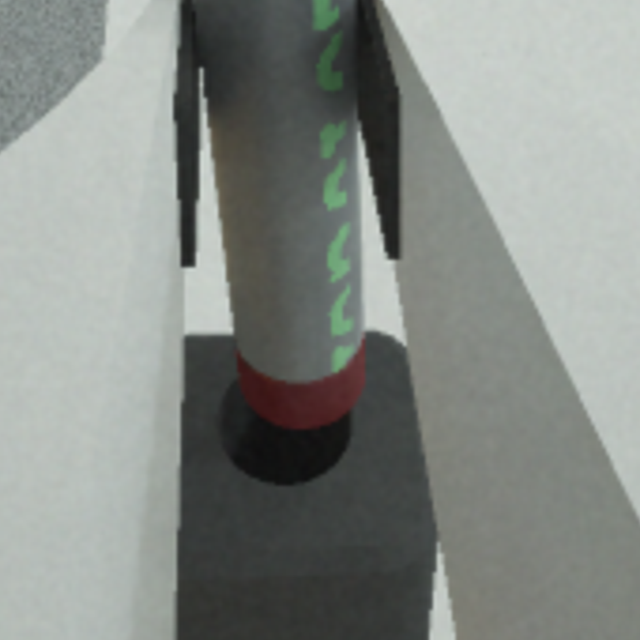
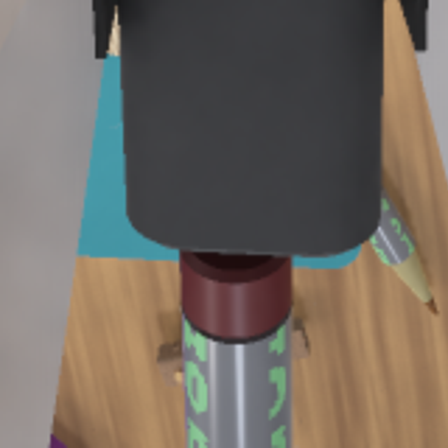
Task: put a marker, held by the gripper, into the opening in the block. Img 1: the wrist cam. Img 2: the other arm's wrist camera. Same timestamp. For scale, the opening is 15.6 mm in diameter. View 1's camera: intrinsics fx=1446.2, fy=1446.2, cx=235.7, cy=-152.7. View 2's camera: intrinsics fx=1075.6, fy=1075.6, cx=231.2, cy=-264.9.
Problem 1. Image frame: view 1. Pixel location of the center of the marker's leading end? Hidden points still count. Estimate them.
(302, 374)

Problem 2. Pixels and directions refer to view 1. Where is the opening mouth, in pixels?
(284, 420)

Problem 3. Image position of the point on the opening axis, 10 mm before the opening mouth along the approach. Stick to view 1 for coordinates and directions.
(283, 370)

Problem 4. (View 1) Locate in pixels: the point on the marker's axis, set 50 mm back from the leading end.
(278, 62)

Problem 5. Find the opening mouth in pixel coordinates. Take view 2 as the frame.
(244, 172)

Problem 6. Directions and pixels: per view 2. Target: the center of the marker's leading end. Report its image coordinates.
(235, 234)

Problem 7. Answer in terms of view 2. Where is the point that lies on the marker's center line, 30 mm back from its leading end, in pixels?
(239, 426)

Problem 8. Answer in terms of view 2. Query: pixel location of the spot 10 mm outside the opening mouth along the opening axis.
(245, 241)

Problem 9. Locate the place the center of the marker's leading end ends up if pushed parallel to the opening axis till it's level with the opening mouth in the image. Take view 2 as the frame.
(234, 183)

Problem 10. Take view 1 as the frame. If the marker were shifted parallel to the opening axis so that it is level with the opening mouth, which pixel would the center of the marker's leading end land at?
(302, 411)

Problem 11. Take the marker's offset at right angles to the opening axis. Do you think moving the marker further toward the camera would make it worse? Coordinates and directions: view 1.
No

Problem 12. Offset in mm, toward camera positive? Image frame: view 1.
-1.1 mm

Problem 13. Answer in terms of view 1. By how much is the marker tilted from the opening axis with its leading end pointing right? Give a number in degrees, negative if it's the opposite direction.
2

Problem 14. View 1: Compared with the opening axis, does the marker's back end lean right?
no

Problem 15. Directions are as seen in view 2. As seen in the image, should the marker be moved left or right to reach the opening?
Right

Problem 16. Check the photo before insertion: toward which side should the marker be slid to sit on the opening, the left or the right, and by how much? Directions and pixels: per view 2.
The right, 1.3 mm
